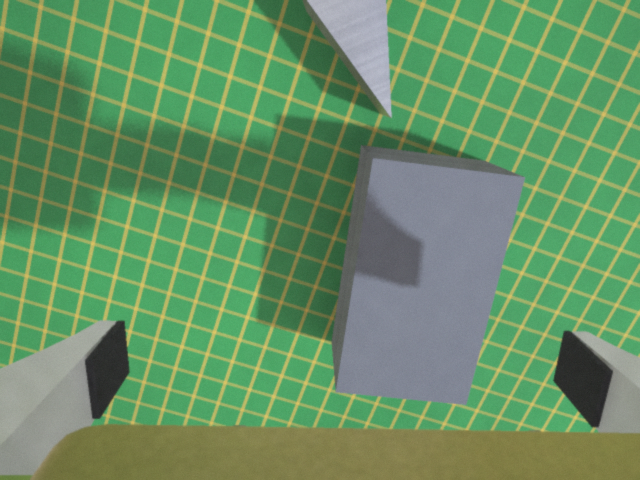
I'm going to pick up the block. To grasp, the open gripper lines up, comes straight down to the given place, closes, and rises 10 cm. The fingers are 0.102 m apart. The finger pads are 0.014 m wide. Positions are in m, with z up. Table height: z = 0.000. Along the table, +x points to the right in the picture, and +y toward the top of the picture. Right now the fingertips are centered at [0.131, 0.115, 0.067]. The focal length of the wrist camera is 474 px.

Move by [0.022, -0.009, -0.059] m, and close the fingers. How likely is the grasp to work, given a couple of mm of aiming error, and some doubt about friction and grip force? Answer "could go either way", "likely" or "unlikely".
likely
